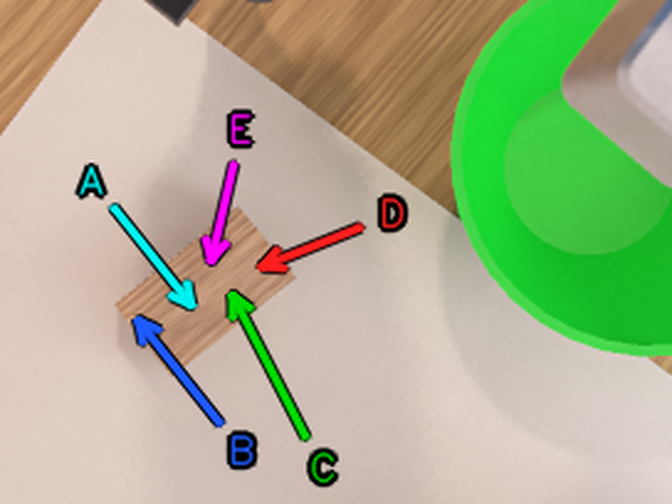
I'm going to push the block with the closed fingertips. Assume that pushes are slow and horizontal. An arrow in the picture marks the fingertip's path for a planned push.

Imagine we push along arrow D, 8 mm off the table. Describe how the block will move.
It slides along with almost no turn.
